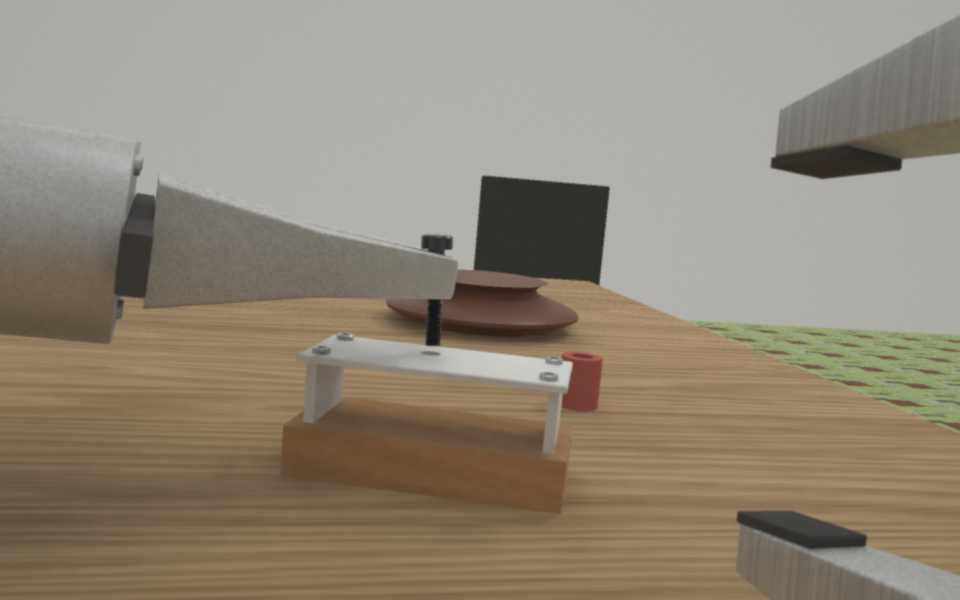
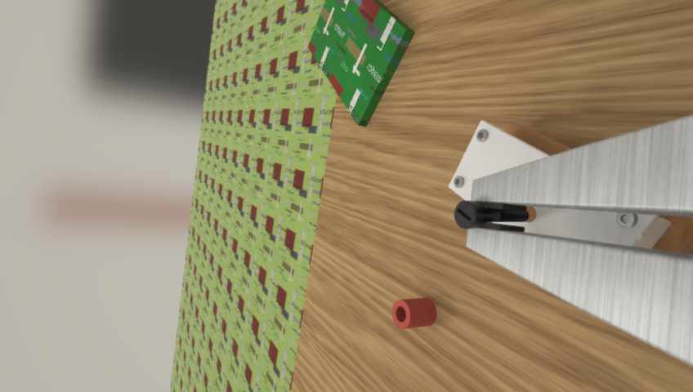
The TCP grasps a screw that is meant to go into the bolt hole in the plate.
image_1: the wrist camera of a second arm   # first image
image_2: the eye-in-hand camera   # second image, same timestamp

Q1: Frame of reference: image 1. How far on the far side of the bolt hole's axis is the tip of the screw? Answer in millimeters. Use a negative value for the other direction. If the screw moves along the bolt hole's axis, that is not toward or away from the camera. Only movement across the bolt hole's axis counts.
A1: 0.9
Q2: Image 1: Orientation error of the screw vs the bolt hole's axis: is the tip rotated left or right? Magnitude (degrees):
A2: 2° right
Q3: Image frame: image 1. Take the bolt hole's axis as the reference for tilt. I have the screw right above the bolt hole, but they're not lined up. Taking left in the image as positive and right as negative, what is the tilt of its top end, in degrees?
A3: 2°
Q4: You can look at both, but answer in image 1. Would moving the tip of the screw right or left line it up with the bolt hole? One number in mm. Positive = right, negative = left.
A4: -0.4
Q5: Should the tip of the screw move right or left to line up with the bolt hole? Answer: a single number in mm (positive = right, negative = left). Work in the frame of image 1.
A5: -0.4
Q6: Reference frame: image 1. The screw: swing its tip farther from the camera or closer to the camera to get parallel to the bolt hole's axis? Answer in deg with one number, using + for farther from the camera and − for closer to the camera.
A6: 2
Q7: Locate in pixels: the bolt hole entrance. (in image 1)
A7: [430, 353]
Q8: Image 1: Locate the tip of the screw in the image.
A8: [432, 345]
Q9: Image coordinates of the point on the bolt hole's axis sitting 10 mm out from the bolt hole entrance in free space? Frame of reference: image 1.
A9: [433, 320]
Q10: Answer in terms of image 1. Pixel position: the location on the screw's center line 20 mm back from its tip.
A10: [435, 279]
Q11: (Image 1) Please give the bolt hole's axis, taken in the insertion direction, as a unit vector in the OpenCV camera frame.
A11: [-0.09, 0.99, 0.14]
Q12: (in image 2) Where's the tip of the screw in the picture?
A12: [523, 215]
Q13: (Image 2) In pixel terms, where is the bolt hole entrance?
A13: [528, 214]
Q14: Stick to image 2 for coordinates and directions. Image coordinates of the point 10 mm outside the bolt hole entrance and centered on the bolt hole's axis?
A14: [512, 212]
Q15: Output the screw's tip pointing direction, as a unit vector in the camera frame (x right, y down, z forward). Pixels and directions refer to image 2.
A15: [0.84, 0.04, 0.54]
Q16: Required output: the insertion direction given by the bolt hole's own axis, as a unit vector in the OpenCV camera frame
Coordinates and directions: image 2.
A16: [0.85, 0.08, 0.52]
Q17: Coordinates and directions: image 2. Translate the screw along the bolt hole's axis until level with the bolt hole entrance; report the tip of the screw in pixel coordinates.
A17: [527, 215]
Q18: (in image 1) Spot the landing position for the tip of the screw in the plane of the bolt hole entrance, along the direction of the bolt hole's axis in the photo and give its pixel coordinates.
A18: [432, 352]
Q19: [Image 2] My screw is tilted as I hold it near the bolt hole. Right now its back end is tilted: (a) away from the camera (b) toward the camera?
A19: b
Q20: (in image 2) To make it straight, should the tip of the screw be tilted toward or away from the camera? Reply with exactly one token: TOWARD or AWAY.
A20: TOWARD
